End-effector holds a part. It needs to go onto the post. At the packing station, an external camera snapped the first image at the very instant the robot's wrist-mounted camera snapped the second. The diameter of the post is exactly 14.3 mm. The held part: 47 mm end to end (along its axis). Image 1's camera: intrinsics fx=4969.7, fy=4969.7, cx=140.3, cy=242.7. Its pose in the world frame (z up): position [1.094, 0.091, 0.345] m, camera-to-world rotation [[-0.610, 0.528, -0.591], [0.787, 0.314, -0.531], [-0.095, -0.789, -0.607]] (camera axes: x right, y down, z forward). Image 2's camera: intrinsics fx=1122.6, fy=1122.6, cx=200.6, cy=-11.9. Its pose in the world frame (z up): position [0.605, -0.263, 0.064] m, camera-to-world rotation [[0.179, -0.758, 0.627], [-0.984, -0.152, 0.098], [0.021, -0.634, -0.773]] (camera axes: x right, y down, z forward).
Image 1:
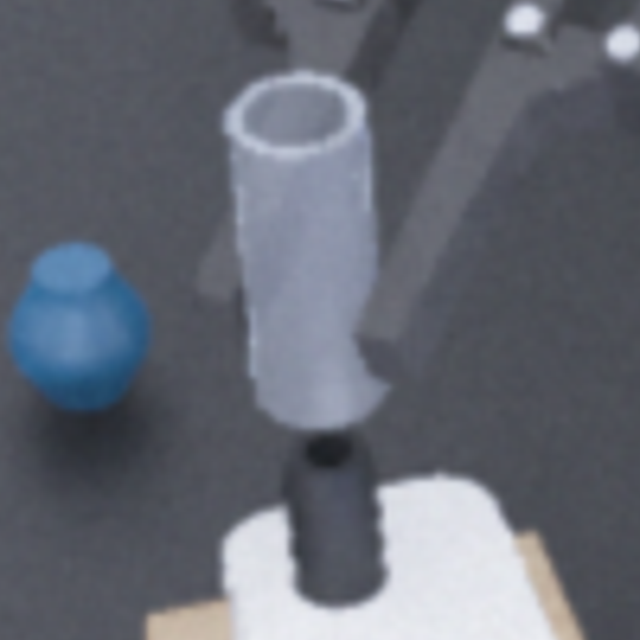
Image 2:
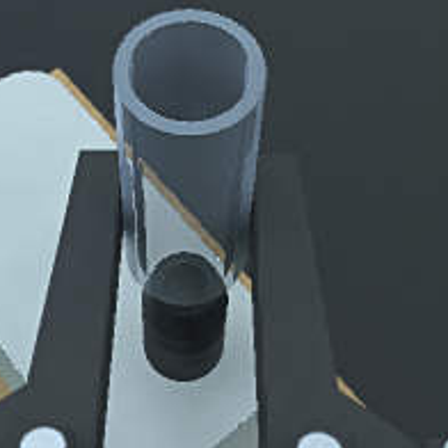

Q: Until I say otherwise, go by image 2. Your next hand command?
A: It's lined up and straight, so slide it straight on.
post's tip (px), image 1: (328, 451)
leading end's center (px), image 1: (321, 387)
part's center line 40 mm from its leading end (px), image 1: (300, 157)
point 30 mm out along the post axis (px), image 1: (312, 284)
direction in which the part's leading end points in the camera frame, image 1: [0.09, 0.79, 0.61]
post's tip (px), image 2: (185, 283)
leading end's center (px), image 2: (185, 249)
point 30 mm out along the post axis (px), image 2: (187, 190)
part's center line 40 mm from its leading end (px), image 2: (188, 102)
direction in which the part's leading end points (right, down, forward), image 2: [-0.02, 0.63, 0.77]
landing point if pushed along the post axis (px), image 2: (185, 282)
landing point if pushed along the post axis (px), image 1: (327, 452)
